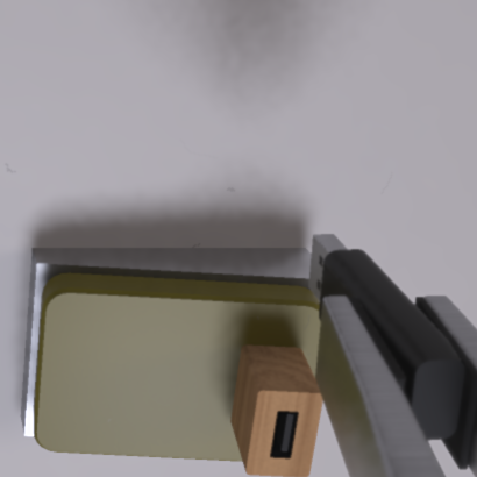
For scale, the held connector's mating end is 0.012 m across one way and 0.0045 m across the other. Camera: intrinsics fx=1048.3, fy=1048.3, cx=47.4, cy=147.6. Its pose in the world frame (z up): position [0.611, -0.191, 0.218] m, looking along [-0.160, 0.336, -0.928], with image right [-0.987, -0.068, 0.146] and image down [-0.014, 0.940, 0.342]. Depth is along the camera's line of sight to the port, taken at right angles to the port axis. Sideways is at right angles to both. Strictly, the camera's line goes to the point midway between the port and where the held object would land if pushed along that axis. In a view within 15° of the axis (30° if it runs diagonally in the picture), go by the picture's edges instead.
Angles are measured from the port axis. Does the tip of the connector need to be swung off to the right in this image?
Yes.
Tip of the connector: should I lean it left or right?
Right.
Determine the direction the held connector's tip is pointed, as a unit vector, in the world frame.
[-0.05, 0.02, -1.00]
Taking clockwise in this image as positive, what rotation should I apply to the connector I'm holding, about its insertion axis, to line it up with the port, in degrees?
+4°
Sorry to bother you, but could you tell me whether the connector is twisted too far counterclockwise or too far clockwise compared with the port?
Counterclockwise
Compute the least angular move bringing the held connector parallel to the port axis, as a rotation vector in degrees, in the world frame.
[-1, 5, 0]
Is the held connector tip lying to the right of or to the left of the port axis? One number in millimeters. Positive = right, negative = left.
+22.5
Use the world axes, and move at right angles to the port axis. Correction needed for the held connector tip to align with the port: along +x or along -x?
+x
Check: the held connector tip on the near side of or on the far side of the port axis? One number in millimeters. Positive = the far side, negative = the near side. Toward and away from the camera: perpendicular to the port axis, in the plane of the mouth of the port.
-37.3
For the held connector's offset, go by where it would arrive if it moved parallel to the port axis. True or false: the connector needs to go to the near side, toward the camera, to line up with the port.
False
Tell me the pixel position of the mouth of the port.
[284, 434]
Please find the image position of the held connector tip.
[320, 260]
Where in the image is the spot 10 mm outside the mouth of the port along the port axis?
[294, 462]
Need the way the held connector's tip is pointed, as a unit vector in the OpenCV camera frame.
[-0.10, -0.32, 0.94]
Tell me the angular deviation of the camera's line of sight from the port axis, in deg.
37
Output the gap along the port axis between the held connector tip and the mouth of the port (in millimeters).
1.8
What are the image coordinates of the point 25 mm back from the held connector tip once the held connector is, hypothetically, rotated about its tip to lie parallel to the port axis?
[356, 320]
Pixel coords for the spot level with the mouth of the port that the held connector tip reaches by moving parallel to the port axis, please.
[318, 256]
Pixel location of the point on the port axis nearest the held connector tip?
[286, 439]
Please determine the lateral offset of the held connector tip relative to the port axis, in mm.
43.6
